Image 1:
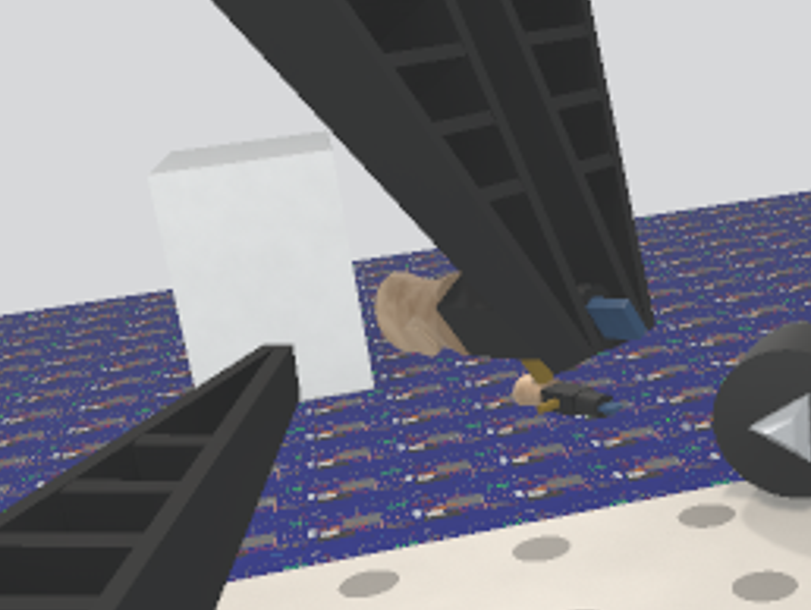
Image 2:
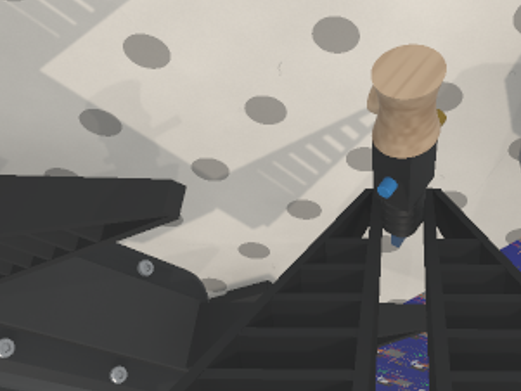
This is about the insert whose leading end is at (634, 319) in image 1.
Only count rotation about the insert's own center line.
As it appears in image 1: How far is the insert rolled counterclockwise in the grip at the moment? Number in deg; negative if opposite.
29.8
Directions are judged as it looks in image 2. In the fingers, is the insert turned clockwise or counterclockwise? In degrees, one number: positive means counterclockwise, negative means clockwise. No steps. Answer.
-29.8
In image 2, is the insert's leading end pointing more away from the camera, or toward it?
away
